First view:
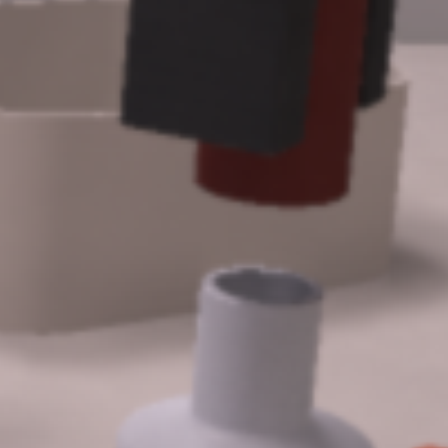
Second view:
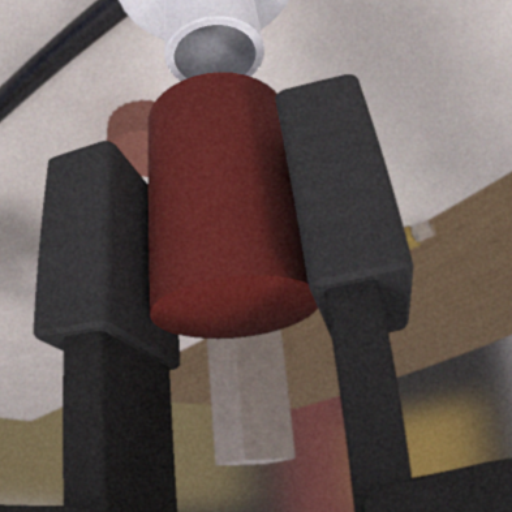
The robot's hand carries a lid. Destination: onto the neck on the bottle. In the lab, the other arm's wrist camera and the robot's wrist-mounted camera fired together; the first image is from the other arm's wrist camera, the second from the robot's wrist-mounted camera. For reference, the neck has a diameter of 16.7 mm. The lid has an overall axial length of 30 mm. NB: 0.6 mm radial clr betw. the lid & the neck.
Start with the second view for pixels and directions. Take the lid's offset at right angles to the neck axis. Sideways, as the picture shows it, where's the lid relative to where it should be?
Too far left

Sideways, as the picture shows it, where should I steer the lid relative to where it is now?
Further right

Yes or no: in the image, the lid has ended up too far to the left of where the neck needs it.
Yes
